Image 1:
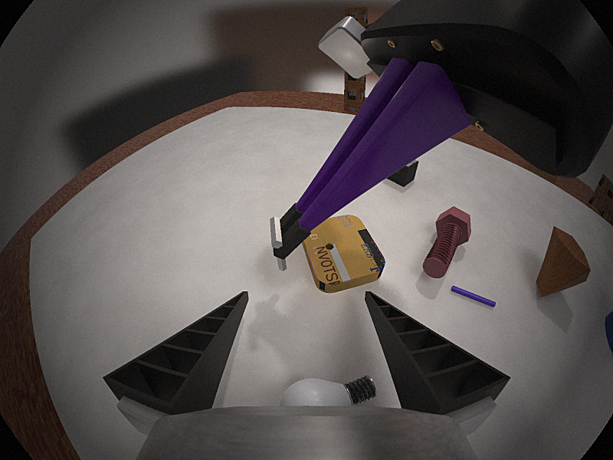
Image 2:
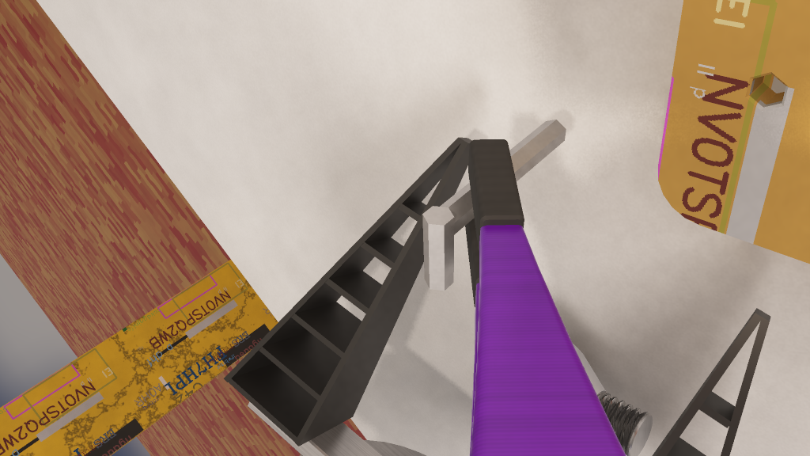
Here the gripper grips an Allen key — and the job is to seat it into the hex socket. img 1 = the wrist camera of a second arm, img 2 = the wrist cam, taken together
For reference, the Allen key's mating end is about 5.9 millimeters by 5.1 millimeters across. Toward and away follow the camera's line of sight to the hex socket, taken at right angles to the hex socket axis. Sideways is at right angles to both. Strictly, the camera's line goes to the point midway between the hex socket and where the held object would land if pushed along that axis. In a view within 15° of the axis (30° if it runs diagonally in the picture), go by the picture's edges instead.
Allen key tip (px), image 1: x=282, y=267
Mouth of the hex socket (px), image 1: x=329, y=246
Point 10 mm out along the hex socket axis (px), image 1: x=330, y=237
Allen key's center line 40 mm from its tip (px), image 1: x=275, y=224
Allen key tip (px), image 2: x=556, y=130
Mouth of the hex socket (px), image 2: x=766, y=91
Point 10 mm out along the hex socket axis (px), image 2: x=744, y=114
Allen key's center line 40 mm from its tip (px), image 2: x=440, y=226
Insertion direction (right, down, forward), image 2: [0.66, -0.49, 0.57]
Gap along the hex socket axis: 7 mm
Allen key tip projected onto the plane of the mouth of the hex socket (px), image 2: x=574, y=116
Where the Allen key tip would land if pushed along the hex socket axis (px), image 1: x=284, y=274
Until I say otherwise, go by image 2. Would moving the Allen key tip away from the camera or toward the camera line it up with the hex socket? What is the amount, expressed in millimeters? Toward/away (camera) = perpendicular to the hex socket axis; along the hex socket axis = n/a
Toward, 35 mm
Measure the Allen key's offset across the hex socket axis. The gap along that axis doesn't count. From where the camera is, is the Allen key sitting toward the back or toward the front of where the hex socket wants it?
back
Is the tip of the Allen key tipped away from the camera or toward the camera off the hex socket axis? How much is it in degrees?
Toward, 2°
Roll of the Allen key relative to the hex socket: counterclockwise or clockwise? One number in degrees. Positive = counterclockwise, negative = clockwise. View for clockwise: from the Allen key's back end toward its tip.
-5
